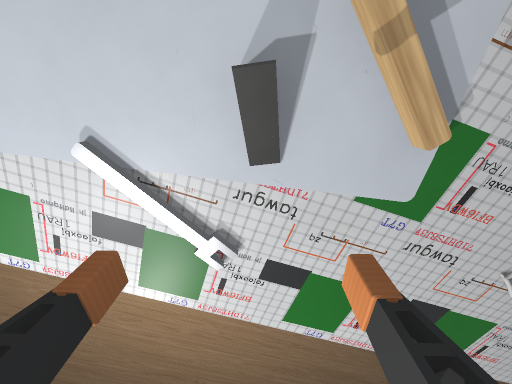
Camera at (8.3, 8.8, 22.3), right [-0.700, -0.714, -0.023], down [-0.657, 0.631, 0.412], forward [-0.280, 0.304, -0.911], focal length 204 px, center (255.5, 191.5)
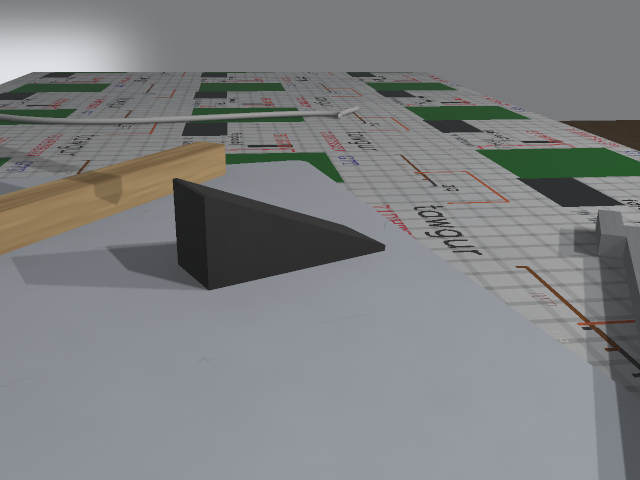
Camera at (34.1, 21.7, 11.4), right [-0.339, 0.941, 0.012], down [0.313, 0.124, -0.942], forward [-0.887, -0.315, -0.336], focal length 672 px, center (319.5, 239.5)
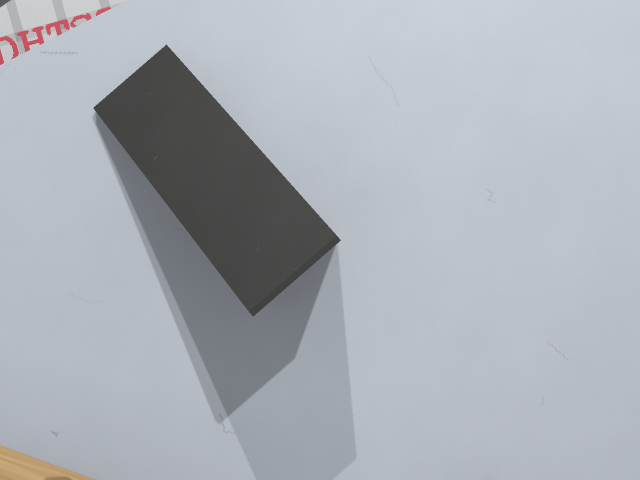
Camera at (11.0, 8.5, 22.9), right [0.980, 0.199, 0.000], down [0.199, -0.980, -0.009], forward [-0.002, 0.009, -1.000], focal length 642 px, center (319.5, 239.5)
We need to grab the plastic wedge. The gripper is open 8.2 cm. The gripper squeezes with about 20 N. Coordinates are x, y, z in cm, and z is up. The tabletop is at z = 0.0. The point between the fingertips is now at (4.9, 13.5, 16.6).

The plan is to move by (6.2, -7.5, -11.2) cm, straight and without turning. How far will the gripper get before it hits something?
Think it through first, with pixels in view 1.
Path of the gripper's tip: (233, 268) to (262, 36)
Height above the table: 16.6 cm to 5.4 cm
Nothing is in the way.
Answer: All the way

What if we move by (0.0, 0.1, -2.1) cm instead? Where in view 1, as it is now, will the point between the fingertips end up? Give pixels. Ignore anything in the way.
(237, 235)

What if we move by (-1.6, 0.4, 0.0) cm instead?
(255, 295)

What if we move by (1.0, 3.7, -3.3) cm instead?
(182, 249)

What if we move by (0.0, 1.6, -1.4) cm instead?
(213, 263)

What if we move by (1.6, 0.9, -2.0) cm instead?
(199, 226)

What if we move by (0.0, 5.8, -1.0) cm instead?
(156, 313)

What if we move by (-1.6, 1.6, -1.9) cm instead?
(238, 274)
